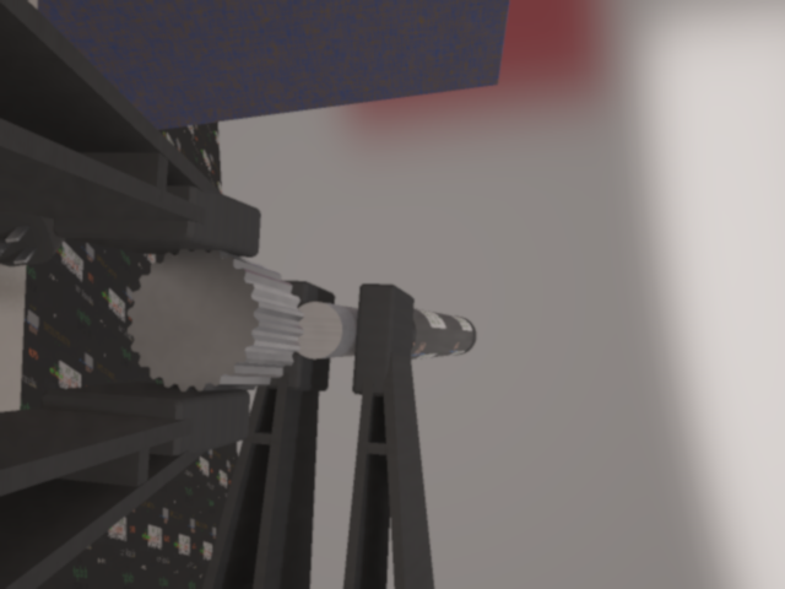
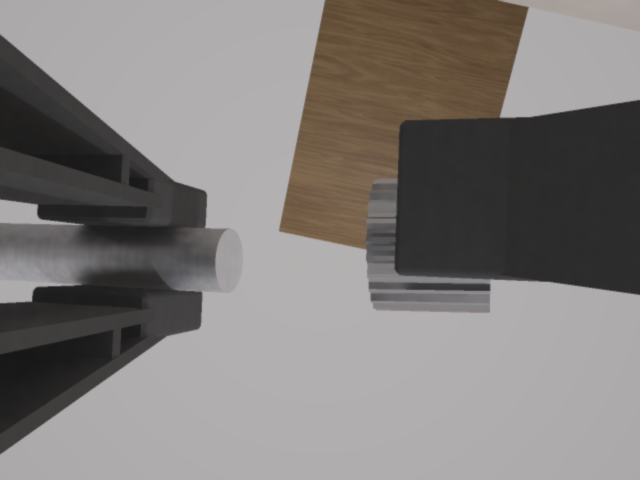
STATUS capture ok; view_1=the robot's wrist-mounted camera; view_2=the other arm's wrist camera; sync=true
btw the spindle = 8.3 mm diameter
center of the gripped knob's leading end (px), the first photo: (244, 326)
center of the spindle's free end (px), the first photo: (315, 330)
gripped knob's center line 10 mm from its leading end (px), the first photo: (205, 320)
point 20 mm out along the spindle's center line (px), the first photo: (262, 328)
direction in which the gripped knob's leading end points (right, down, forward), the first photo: [0.25, 0.11, 0.96]
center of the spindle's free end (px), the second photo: (229, 260)
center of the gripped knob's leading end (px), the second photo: (377, 244)
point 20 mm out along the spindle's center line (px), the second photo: (382, 267)
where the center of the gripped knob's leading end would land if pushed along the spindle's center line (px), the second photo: (231, 240)
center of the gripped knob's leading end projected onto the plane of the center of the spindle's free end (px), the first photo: (297, 328)
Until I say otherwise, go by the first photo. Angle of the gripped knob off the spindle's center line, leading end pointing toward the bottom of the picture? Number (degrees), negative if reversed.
3
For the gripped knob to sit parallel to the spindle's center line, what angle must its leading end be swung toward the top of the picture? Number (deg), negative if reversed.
3
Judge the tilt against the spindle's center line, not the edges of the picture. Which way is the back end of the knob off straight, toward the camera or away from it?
Away from the camera, by 2°.
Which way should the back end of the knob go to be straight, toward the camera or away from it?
Toward the camera, by 2°.
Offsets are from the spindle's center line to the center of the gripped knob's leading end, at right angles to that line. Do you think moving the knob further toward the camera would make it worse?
No
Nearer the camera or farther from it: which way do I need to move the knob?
Nearer the camera.
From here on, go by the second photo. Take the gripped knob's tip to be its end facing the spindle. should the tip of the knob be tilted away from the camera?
yes
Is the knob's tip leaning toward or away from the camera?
It's leaning toward the camera.
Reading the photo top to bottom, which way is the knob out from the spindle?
Toward the top
